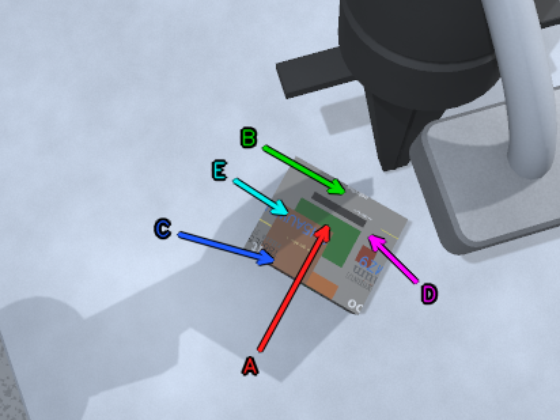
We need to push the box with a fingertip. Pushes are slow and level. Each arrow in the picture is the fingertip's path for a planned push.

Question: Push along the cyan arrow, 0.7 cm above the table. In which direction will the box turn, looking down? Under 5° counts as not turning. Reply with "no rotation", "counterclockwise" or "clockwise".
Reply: no rotation
